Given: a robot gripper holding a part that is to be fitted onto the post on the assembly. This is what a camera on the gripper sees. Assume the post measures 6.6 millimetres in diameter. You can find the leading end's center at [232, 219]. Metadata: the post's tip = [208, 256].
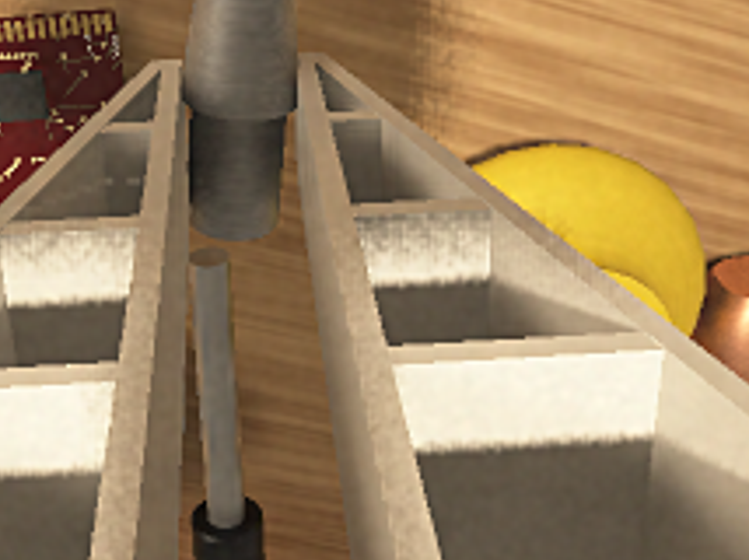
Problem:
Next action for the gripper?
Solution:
Swing the part's rear end 6° left and 2° away from the camera, pivoting on its leading end. Shift the part 3.7 mm left and 29.1 mm away from the camera. Then push it straight on.
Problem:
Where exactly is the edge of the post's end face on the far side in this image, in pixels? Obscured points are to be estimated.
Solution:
[208, 247]
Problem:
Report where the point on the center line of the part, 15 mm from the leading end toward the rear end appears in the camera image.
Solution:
[238, 113]
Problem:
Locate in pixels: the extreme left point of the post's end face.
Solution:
[188, 258]
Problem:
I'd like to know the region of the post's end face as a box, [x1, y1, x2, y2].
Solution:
[188, 247, 229, 267]
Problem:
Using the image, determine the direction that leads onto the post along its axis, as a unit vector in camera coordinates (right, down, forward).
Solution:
[0.03, 0.91, 0.42]
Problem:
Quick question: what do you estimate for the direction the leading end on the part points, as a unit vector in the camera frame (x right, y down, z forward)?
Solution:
[-0.07, 0.89, 0.45]
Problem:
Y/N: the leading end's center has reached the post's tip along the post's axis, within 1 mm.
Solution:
no
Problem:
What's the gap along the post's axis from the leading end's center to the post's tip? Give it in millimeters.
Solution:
21.2 mm
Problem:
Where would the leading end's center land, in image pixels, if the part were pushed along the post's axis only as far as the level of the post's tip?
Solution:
[240, 357]
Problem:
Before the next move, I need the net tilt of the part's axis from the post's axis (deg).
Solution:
6°
